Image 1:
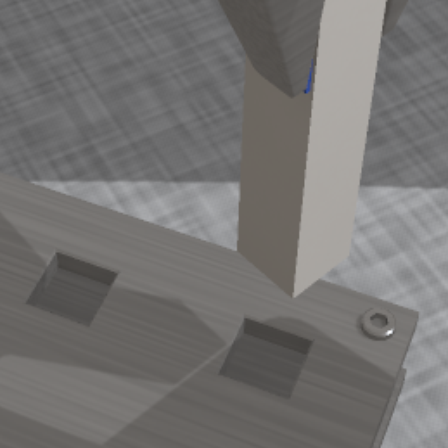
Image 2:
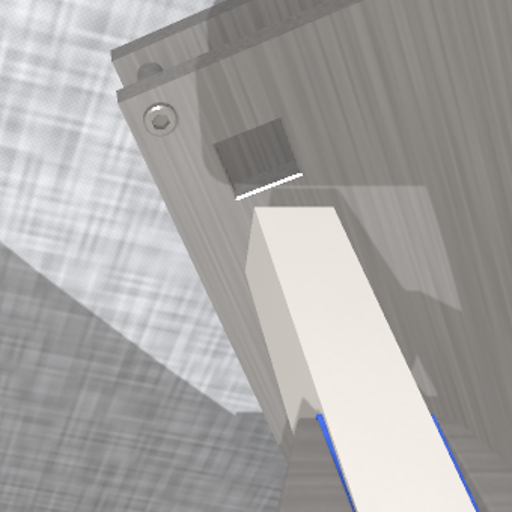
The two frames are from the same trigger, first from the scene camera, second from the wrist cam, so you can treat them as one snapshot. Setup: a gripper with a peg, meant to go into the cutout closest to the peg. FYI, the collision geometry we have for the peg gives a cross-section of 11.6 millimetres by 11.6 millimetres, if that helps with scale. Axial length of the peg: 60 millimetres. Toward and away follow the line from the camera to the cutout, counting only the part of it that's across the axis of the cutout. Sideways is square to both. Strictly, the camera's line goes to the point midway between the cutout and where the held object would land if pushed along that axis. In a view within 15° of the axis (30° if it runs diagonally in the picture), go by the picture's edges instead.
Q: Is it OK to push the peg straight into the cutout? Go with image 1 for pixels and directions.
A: No. Twist the peg 25° anticlockwise, as seen from its tail end. Shift the peg 2.8 mm to the left and 0.9 mm further from the camera. Then guide it straight in.
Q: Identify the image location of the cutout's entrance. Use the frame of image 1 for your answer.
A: (265, 355)
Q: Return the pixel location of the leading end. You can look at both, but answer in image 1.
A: (292, 256)
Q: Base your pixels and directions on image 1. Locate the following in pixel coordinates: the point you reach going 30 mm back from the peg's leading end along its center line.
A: (305, 118)
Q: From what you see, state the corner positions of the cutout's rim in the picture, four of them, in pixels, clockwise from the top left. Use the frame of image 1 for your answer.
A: (244, 316), (312, 339), (287, 397), (218, 372)
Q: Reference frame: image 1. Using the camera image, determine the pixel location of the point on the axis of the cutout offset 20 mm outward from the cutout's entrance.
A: (271, 284)
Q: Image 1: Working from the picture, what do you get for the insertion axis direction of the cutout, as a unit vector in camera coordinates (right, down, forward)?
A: [0.04, 0.67, 0.74]
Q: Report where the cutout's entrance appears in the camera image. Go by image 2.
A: (258, 159)
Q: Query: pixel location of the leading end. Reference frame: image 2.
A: (287, 237)
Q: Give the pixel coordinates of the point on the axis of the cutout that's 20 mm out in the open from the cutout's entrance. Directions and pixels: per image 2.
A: (281, 221)
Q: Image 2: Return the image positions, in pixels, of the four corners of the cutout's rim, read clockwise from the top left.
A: (214, 145), (280, 119), (300, 173), (237, 198)
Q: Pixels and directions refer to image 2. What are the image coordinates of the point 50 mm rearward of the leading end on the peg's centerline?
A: (383, 493)
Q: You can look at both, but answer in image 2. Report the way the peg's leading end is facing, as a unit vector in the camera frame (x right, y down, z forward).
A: [0.00, -0.56, 0.83]
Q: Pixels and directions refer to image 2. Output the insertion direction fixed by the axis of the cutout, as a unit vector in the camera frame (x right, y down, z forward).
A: [0.00, -0.56, 0.83]
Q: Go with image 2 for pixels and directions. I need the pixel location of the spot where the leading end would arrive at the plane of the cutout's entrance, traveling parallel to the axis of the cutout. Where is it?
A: (253, 146)
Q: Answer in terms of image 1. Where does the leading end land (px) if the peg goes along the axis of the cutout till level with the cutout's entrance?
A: (282, 361)
